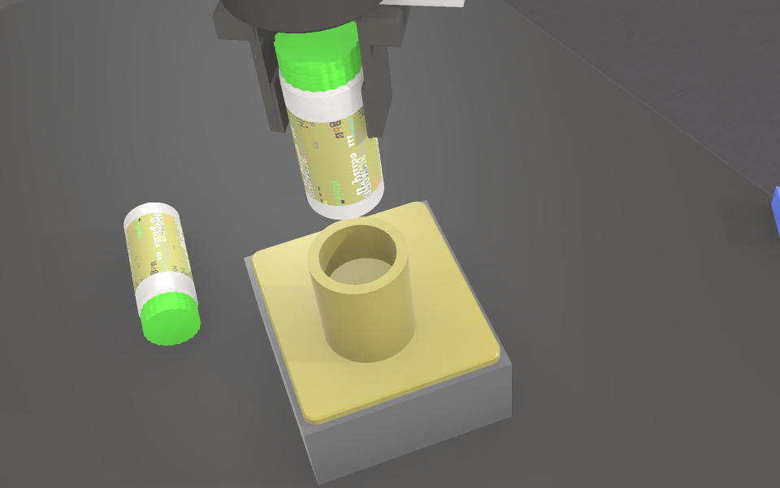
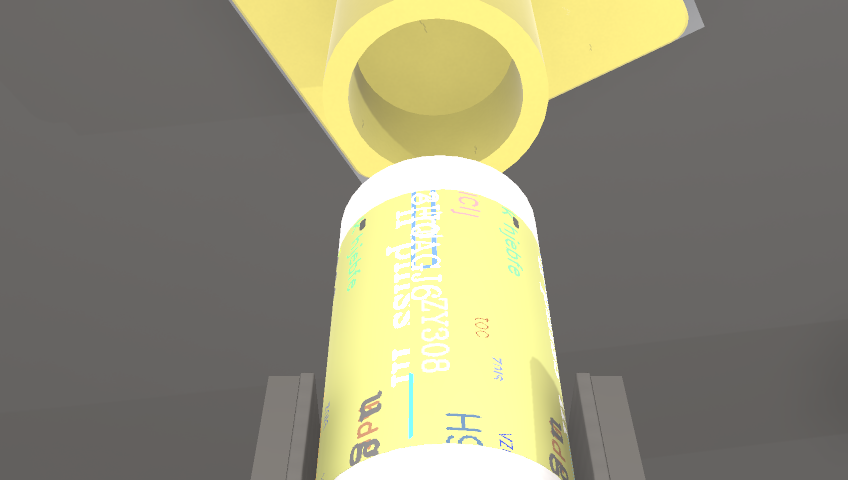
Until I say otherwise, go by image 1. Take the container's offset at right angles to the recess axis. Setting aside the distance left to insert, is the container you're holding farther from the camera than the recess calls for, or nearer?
Nearer

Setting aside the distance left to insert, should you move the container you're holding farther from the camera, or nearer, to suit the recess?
Farther

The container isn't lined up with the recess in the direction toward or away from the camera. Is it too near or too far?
Too near

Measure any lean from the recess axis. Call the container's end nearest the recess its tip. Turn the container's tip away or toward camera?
toward
